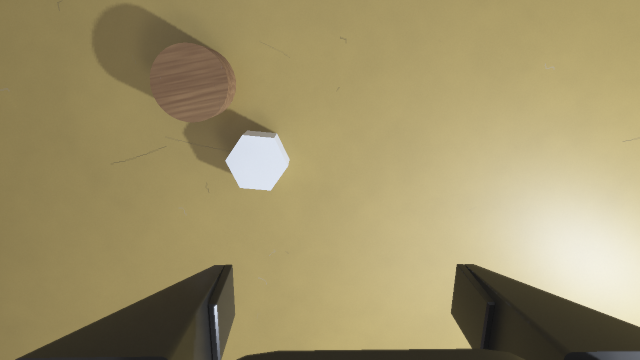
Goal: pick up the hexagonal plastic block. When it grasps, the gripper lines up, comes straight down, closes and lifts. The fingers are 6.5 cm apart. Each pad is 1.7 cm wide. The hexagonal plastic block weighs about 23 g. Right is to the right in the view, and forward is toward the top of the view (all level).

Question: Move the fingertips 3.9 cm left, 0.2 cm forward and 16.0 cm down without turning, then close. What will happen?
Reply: It's held firmly, and lifts cleanly.
